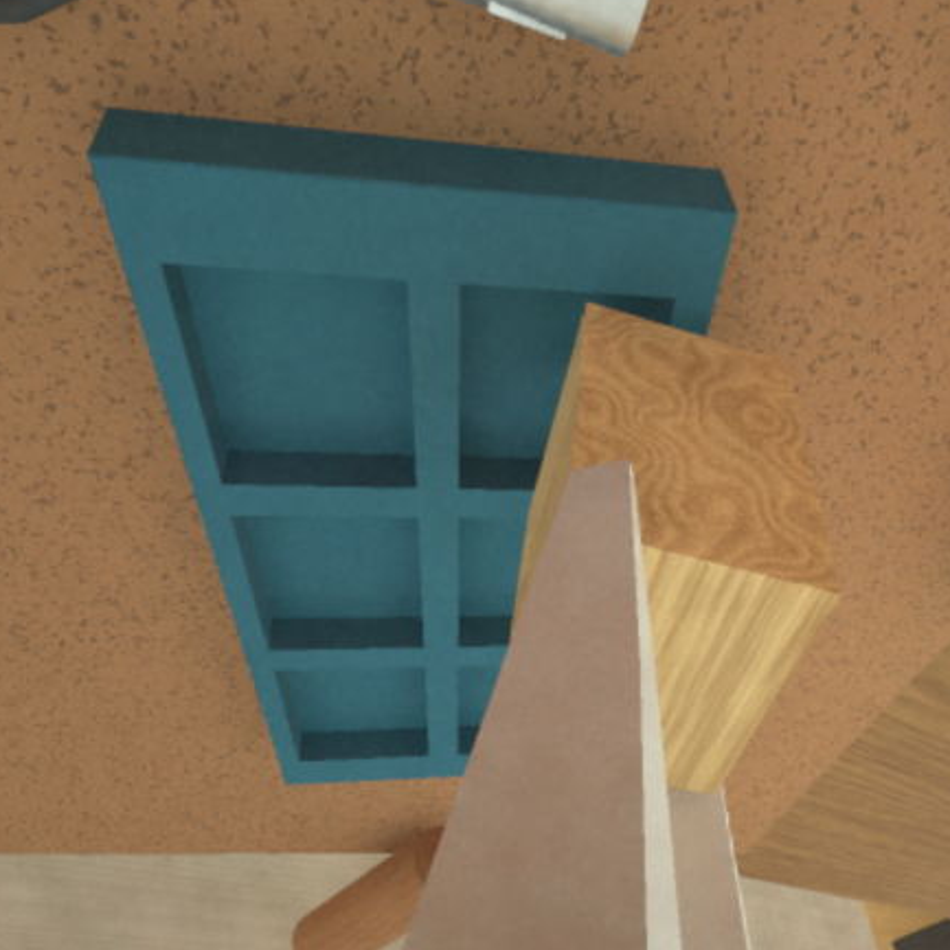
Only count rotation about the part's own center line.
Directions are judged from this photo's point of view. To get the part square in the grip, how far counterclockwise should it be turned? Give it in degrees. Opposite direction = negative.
31
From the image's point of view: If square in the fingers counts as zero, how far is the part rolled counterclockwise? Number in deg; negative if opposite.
-31
